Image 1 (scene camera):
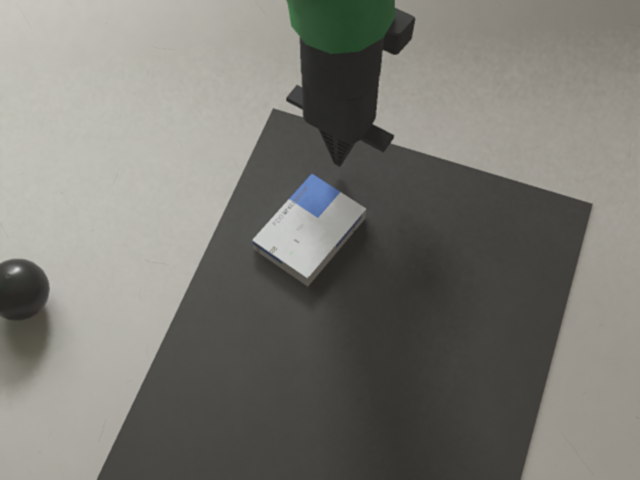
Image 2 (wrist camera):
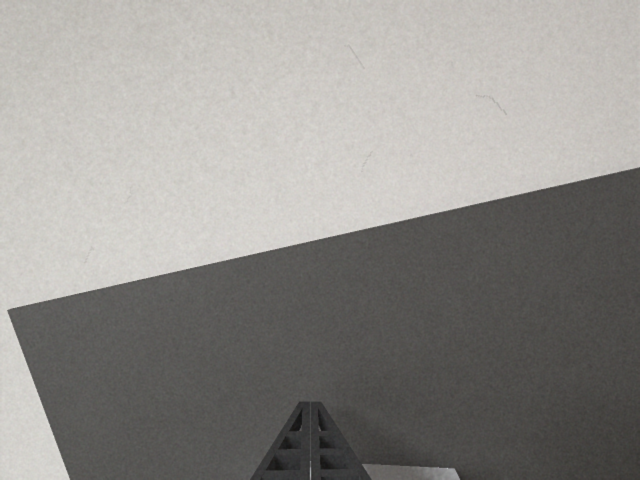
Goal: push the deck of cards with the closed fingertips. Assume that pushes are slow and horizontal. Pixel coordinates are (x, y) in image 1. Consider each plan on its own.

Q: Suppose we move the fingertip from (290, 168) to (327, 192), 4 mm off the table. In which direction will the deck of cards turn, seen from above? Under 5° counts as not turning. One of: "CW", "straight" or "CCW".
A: CW

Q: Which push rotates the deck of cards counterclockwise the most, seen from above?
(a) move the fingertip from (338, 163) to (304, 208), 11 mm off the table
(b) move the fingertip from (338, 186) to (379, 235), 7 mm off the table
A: (a)

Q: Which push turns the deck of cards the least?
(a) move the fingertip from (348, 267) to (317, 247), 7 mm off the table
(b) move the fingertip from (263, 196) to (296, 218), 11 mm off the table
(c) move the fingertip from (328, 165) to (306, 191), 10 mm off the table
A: (b)

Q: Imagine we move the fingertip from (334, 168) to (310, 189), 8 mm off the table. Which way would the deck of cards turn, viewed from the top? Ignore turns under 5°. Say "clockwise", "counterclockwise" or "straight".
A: counterclockwise

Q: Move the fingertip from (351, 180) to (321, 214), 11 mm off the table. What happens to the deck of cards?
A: It slides along with almost no turn.

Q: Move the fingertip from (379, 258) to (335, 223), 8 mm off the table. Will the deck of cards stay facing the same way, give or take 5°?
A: No
